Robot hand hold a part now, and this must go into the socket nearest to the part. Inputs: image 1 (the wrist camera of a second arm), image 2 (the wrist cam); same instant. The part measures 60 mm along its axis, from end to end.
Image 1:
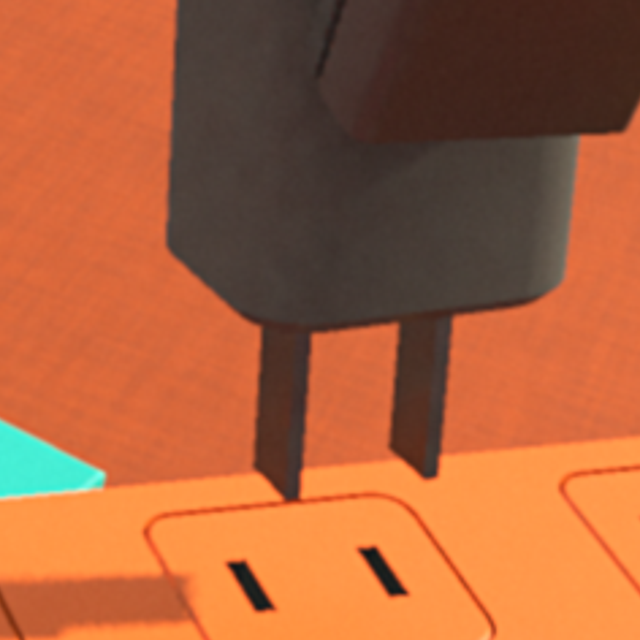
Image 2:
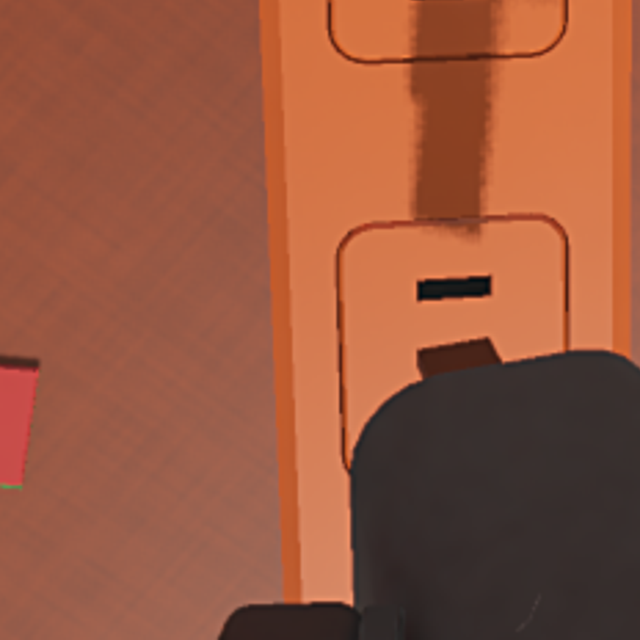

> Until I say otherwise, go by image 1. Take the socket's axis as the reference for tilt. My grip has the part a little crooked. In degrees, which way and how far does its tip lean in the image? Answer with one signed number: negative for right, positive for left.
-9°
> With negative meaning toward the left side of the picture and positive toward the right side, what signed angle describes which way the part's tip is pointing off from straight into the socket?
+9°
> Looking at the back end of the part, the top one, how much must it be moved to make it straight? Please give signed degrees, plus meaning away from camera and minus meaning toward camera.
-9°
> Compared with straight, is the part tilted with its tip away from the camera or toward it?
It's tilted with its tip toward the camera.
